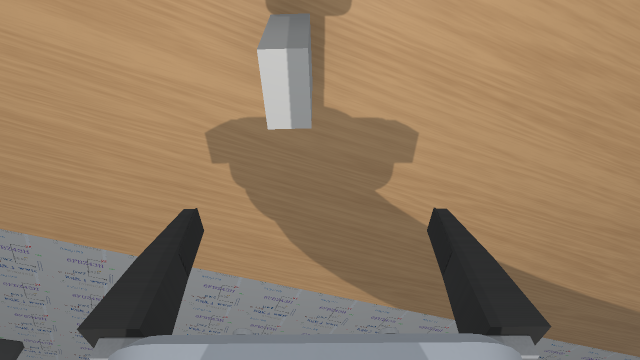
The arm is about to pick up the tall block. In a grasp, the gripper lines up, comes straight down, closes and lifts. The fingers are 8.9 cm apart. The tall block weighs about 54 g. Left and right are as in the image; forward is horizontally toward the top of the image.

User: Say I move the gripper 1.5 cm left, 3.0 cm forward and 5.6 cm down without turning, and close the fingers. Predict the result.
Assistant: The fingers miss it, and close on air.

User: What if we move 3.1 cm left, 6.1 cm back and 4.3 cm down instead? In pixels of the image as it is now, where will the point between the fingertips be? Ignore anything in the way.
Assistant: (264, 238)

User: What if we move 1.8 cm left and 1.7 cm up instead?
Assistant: (264, 255)

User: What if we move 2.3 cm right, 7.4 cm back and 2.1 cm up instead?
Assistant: (365, 359)

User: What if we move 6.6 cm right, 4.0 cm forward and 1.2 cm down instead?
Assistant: (506, 111)
